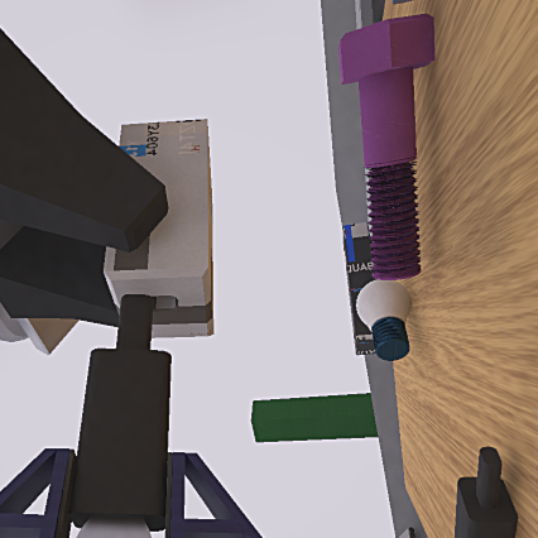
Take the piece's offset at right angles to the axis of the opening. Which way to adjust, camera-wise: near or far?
Far.
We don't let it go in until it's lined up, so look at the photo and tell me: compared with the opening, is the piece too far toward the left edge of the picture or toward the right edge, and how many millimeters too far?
Toward the left edge, 4.2 mm
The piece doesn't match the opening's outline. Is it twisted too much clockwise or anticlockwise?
clockwise
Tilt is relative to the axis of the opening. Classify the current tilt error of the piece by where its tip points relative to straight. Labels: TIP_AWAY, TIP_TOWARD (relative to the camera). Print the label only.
TIP_AWAY
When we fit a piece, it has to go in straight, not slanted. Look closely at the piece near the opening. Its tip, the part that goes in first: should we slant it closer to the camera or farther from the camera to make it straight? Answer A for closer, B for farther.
A
